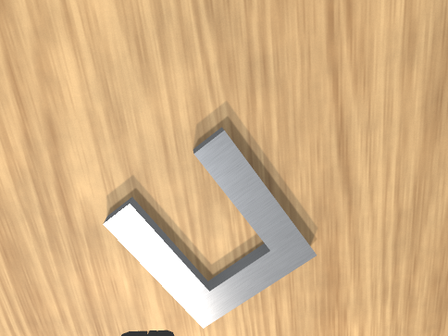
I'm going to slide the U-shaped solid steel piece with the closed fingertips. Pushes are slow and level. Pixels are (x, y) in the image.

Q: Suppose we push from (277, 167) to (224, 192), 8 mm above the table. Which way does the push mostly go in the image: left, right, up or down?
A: left

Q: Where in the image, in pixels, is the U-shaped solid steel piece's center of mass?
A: (218, 244)

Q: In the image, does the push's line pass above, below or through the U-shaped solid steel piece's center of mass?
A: Above it

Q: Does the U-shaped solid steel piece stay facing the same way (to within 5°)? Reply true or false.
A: false
